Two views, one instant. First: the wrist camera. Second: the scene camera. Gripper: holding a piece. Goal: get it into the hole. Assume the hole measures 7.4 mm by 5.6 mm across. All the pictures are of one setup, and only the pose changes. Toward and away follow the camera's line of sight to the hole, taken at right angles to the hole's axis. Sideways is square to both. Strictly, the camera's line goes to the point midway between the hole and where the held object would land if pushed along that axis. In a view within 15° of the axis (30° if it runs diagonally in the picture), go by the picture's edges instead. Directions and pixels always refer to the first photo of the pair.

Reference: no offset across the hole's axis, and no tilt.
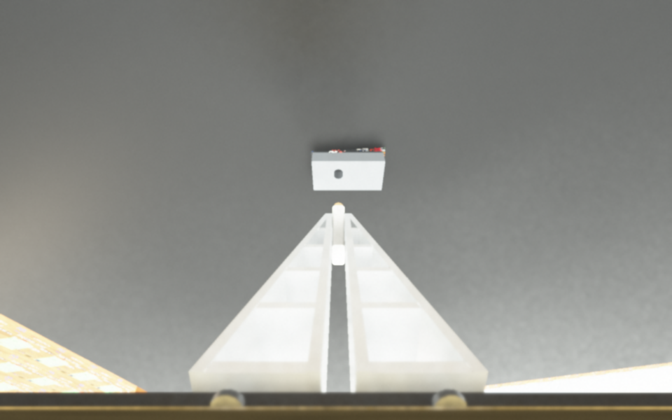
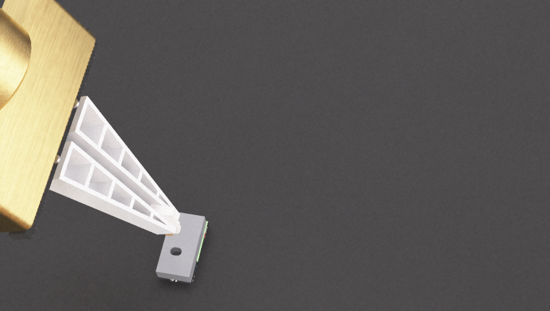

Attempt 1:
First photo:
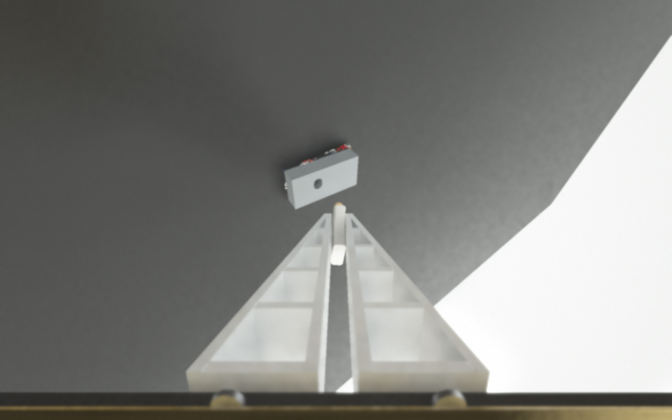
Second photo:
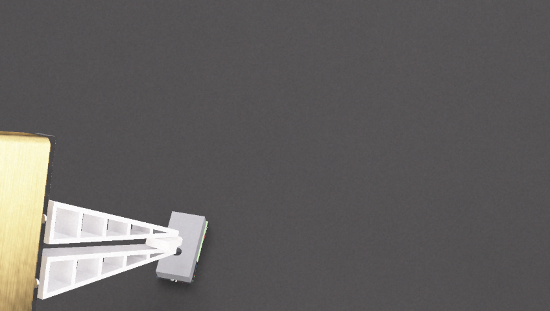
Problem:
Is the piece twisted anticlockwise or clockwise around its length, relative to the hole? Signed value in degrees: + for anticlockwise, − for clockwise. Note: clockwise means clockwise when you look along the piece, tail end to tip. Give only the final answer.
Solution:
-7.0

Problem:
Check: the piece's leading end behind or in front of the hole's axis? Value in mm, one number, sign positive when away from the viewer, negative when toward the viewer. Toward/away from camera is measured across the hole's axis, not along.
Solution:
1.2

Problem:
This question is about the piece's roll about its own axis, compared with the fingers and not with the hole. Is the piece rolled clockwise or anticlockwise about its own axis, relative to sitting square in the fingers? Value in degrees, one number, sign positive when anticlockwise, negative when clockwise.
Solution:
-7.0

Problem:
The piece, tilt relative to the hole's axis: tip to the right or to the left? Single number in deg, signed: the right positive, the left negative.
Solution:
26.5

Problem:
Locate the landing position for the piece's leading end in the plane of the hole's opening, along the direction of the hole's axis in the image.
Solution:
x=319, y=184
